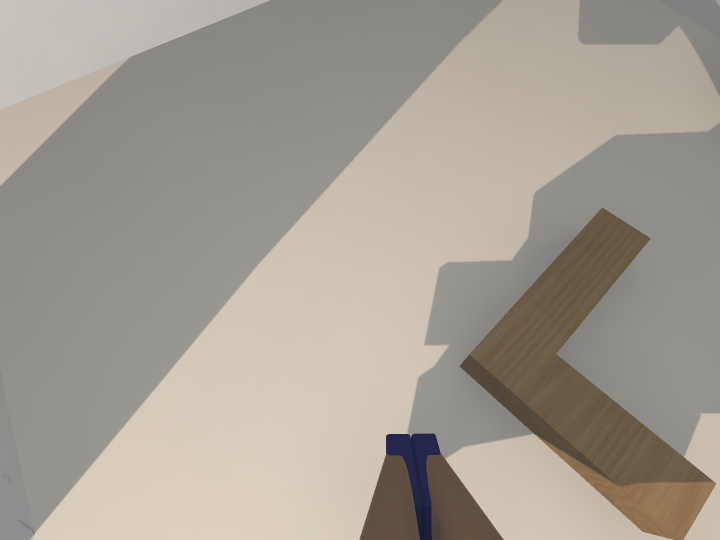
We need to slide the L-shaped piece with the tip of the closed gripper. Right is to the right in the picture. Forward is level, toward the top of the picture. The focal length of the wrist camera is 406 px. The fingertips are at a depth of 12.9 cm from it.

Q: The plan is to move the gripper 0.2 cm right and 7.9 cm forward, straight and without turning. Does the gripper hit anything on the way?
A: No.
